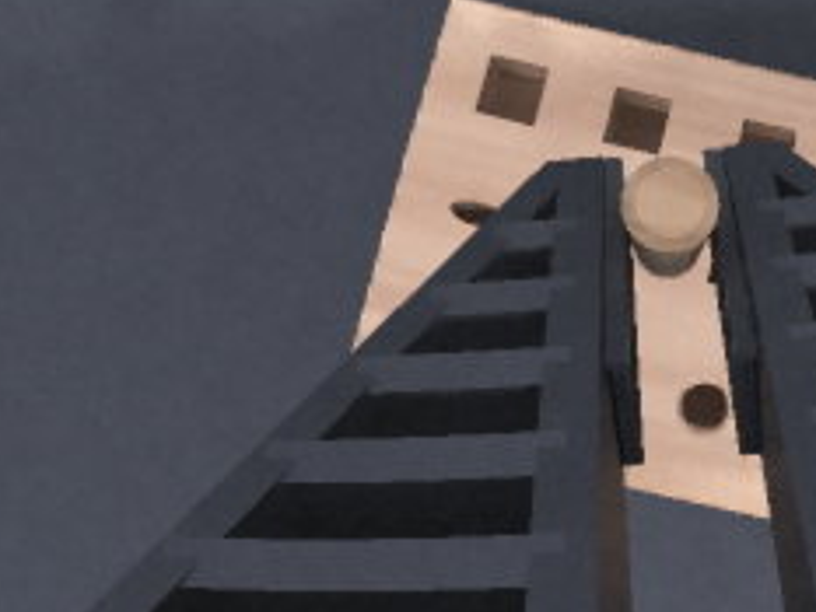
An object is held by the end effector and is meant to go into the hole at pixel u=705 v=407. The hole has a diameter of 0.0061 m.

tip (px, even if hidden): (667, 246)
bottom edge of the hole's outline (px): (704, 431)
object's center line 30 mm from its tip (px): (669, 213)
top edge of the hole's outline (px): (705, 383)
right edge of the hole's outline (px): (729, 407)
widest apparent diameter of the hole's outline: 49 px
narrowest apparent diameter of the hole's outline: 47 px
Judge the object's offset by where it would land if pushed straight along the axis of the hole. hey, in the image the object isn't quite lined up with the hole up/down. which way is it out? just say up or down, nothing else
up
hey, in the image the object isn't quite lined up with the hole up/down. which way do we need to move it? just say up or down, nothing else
down
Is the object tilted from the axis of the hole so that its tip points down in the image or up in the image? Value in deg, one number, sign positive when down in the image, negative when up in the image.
-1
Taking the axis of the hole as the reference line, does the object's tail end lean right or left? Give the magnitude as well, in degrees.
right, 1°
